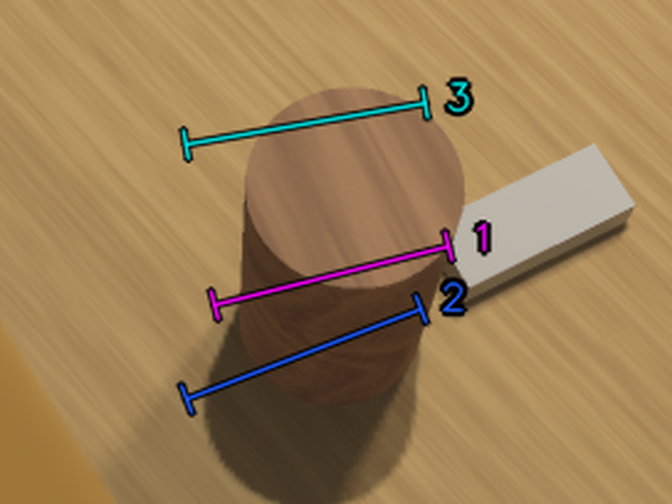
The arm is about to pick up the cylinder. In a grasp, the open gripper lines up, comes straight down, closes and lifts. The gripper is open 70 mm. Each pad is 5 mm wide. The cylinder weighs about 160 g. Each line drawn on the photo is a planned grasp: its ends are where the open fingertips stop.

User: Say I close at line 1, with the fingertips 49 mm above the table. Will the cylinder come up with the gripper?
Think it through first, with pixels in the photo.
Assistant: Open fingertips: (214, 305) and (448, 246)
Way in: clear.
The fingers overlap it by 55 mm from their tips.
Width at the pads: 56 mm
Once gripped, the pads press on it about 5° from head-on.
Weight: about 160 g
Center of mass: (341, 258), 4 mm horizontally from the middle of where it's gripped
The pads can hold that.
Answer: Yes
